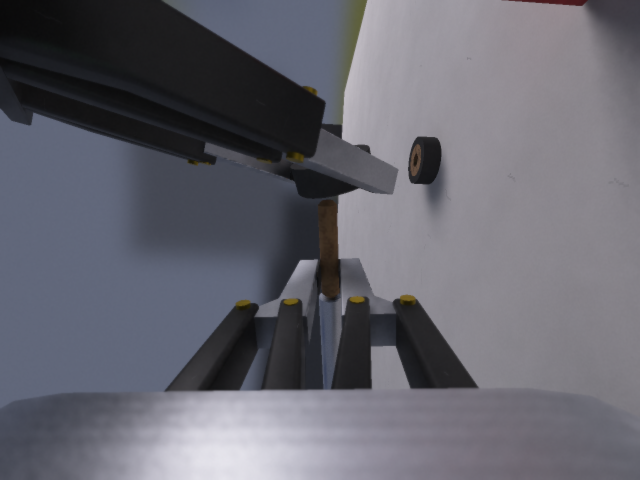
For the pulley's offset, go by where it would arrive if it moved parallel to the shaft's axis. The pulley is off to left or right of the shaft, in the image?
Right
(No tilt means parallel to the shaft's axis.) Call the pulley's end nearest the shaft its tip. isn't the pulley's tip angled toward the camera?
no
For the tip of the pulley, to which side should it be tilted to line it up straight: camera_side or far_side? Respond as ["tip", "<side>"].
["tip", "camera_side"]
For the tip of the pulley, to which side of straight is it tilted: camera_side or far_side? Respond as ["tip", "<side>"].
["tip", "far_side"]
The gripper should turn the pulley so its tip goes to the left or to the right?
So the tip goes to the left.
